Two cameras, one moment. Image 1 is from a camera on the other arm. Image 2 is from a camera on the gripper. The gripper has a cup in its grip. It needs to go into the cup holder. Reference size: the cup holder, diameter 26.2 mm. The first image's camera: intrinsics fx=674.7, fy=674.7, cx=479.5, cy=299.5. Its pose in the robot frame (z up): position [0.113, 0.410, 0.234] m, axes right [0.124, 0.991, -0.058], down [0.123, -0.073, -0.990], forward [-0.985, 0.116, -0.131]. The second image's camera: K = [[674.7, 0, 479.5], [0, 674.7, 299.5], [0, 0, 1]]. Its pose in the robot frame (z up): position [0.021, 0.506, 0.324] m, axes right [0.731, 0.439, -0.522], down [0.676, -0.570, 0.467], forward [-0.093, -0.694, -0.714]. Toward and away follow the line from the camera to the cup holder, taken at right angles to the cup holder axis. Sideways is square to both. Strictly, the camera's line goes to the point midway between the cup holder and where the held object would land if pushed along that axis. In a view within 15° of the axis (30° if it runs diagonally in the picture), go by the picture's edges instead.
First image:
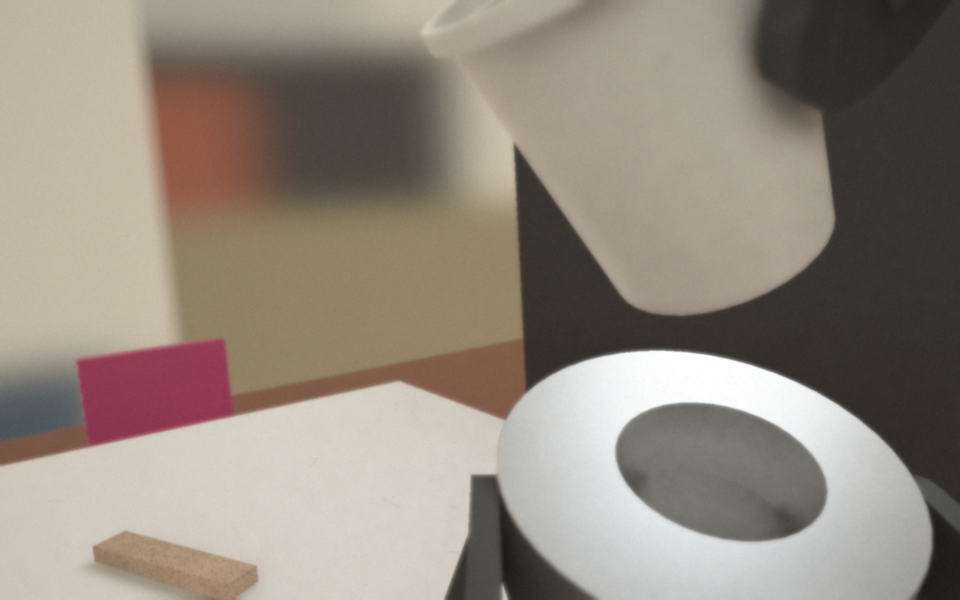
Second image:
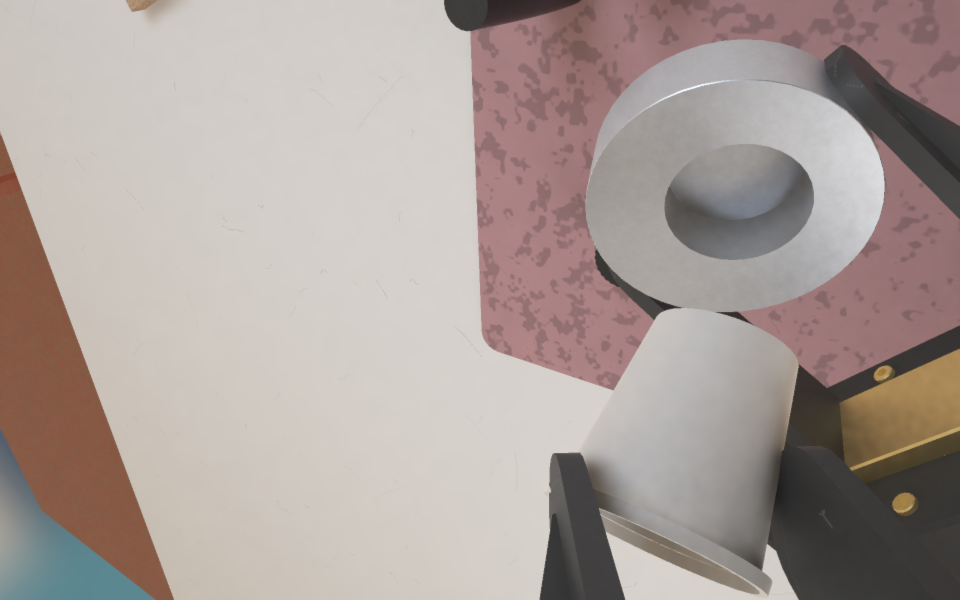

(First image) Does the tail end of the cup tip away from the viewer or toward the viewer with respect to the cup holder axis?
toward
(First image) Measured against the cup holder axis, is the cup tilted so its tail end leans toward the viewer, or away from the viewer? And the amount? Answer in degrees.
toward, 13°
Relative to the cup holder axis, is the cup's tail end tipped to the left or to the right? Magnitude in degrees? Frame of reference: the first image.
left, 25°
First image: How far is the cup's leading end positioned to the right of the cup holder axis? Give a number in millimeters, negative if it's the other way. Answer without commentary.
-4.5
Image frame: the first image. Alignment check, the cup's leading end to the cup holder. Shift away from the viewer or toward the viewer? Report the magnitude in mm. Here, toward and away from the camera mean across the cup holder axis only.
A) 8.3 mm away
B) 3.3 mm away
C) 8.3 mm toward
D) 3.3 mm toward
B
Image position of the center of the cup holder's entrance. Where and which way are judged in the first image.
x=717, y=462
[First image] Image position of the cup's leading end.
x=716, y=244
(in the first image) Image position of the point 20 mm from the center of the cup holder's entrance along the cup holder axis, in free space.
x=744, y=330
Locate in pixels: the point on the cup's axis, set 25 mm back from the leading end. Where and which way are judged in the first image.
x=627, y=22
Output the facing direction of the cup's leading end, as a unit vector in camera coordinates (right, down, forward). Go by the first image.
[0.48, 0.76, 0.44]
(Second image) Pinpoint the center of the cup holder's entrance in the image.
x=736, y=205
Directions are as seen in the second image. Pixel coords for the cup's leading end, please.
x=723, y=344
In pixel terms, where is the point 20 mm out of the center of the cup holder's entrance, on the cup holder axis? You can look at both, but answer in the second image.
x=741, y=275
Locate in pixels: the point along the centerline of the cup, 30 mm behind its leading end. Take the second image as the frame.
x=657, y=522
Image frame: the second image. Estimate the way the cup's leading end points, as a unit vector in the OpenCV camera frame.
[0.43, -0.85, 0.30]
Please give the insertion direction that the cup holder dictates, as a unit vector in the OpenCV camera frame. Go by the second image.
[0.23, -0.68, 0.70]
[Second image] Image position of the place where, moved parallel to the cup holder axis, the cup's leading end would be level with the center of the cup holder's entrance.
x=719, y=226
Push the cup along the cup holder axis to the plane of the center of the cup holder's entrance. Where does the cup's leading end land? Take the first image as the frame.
x=678, y=470
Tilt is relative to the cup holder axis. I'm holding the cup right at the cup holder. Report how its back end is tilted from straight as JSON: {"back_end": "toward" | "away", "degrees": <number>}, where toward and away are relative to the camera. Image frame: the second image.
{"back_end": "away", "degrees": 20}
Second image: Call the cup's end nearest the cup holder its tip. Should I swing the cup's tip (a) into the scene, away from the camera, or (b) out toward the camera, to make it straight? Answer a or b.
a
